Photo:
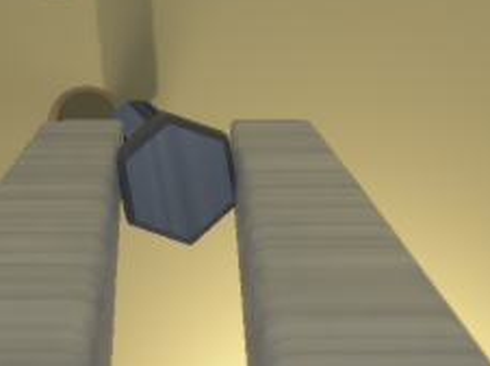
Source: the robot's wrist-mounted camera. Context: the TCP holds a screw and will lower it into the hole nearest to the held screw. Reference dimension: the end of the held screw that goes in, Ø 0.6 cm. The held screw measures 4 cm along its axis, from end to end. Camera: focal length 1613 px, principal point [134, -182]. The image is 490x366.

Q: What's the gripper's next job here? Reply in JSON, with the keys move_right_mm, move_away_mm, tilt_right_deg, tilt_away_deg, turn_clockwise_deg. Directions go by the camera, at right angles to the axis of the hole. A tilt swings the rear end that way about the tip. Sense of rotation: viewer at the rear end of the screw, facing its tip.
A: {"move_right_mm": -5.4, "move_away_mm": 1.4, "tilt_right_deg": -5, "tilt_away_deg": 16, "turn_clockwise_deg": 0}
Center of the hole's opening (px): [86, 123]
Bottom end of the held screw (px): [137, 127]
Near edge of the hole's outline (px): [89, 93]
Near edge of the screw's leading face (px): [139, 99]
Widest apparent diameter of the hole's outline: 62 px
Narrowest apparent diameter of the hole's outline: 59 px
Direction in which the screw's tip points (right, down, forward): [-0.08, 0.08, 0.99]
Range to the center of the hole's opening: 17.8 cm
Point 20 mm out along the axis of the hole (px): [76, 200]
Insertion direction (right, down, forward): [0.02, -0.19, 0.98]
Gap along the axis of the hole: 0.35 cm
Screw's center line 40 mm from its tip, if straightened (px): [127, 311]
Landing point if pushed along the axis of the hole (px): [137, 115]
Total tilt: 17 degrees
